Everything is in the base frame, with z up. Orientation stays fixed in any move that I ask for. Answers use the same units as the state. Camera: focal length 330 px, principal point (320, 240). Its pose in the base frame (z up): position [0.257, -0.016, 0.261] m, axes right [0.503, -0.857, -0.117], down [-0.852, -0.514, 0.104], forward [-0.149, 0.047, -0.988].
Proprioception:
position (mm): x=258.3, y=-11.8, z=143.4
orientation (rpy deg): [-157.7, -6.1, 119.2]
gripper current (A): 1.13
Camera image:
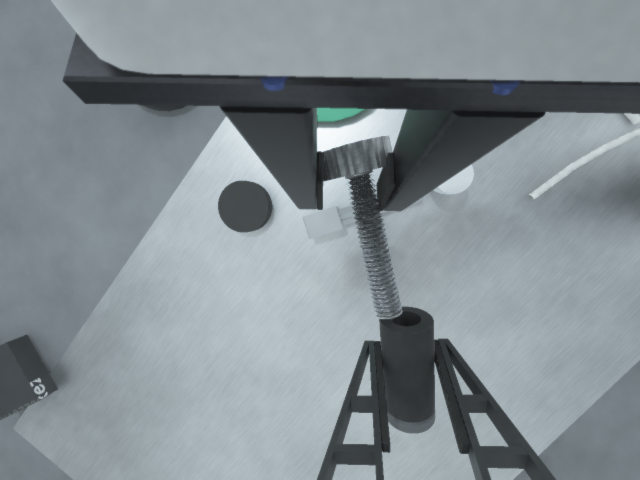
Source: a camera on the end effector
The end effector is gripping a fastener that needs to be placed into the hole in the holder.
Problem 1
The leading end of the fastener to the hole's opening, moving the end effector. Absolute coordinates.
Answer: x=259.9, y=-17.7, z=143.3

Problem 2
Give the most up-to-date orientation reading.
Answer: [-157.7, -6.1, 119.2]

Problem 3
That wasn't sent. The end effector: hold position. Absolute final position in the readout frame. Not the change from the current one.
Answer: x=258.3, y=-11.8, z=143.4
